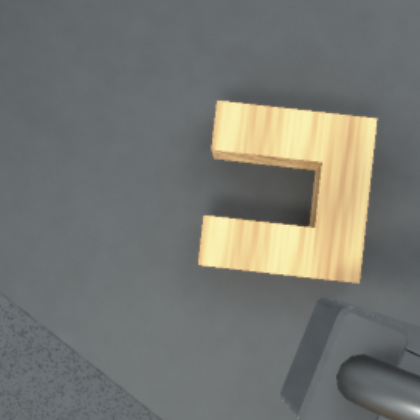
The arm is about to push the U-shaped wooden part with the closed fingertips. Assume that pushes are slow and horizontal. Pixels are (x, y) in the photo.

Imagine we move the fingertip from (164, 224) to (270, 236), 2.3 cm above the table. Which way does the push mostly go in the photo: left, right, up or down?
right

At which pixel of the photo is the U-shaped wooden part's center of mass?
(294, 195)

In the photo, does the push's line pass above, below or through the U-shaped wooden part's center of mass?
Below it

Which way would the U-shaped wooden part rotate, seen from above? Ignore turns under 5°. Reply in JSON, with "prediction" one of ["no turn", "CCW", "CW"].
{"prediction": "CCW"}
